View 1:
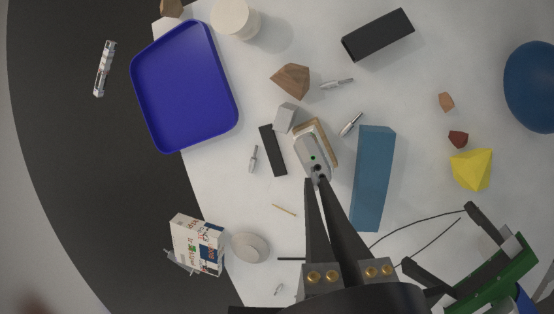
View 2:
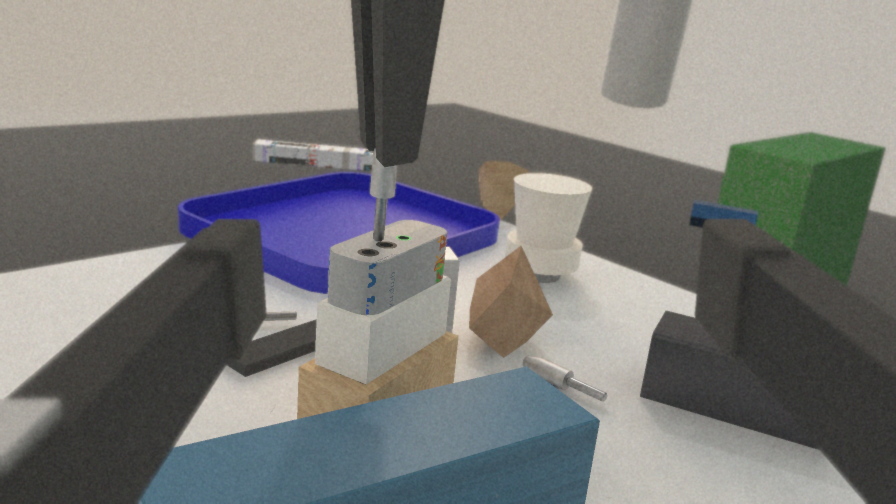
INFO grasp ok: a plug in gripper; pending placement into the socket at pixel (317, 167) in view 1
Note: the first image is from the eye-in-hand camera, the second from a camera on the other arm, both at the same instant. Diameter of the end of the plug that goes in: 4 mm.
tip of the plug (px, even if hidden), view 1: (312, 167)
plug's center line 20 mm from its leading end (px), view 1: (313, 177)
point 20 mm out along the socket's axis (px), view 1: (316, 175)
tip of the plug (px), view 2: (378, 239)
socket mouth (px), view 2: (386, 244)
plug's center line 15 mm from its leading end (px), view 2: (381, 201)
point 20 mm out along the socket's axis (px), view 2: (390, 190)
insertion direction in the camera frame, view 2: [-0.09, 0.94, 0.33]
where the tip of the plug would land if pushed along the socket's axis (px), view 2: (378, 240)
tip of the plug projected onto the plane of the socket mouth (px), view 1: (312, 167)
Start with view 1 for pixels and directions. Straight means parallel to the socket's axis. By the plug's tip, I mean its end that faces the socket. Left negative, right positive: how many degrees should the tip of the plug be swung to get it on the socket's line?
7°
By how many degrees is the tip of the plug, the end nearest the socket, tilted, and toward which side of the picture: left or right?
7° to the left
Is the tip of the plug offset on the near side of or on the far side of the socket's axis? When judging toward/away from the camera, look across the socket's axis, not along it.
far side
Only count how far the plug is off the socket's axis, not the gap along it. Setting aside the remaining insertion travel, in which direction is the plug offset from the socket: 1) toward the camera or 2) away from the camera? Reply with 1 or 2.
2
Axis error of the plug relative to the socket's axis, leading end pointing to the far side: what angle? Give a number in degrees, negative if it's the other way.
-2
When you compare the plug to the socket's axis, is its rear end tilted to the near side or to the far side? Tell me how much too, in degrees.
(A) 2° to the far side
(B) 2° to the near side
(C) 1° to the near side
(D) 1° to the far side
A
